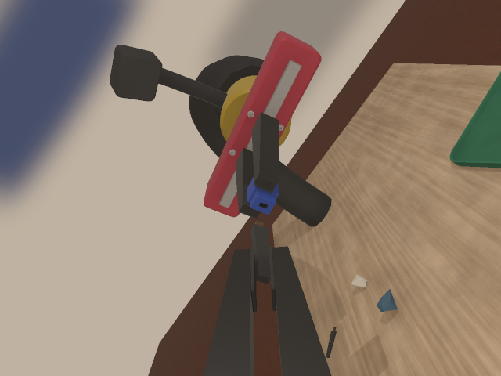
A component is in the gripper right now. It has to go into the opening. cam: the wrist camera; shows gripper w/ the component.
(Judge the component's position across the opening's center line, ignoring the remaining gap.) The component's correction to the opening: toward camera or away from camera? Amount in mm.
Away from camera, 3.7 mm.
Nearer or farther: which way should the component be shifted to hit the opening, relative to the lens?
Farther
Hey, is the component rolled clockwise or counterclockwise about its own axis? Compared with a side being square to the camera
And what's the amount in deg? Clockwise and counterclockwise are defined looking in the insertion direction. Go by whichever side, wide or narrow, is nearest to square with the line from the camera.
Unclear from this view: probably between 39° clockwise and 2° counterclockwise. A closer look or another angle would help.
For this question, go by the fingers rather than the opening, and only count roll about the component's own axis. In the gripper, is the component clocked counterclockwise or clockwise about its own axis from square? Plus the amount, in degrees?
Unclear from this view: somewhere between 43° clockwise and 2° clockwise. I'd look again from closer, or from another side.
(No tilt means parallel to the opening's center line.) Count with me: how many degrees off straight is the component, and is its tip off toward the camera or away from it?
5 degrees, away from the camera.
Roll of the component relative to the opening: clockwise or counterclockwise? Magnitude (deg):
Hard to tell from this view: probably between 24° clockwise and 16° counterclockwise. A closer look or another angle would help.
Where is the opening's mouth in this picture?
(263, 205)
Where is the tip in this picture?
(259, 223)
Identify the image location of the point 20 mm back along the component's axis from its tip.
(260, 246)
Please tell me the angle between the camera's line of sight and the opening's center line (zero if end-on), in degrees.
33
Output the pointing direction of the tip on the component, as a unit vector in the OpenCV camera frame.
[-0.02, -0.42, 0.91]
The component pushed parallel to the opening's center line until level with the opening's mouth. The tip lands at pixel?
(258, 200)
